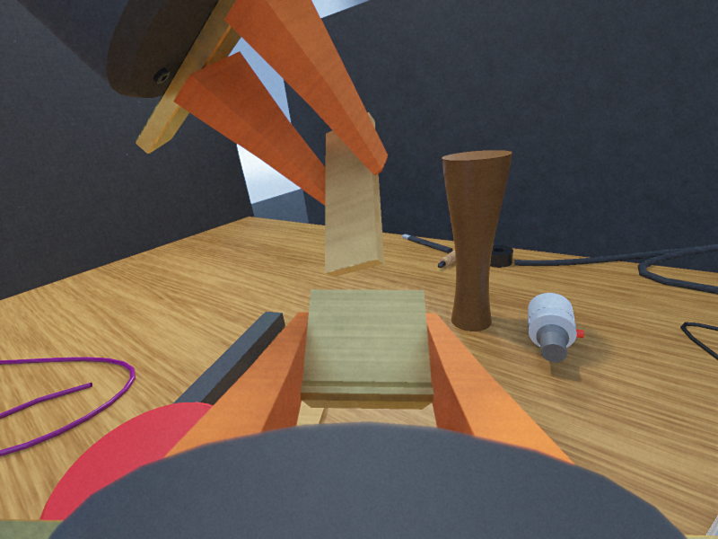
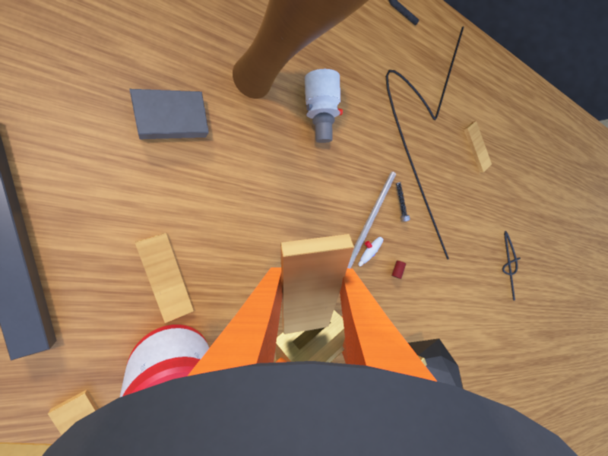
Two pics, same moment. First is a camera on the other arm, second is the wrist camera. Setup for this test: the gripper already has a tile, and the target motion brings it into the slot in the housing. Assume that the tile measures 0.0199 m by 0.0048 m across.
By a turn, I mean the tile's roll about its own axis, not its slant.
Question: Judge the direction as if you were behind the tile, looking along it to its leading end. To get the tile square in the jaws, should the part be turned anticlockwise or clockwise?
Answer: clockwise
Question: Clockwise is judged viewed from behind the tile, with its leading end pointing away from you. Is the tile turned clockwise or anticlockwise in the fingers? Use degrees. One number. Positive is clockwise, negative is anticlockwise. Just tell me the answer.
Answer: -12
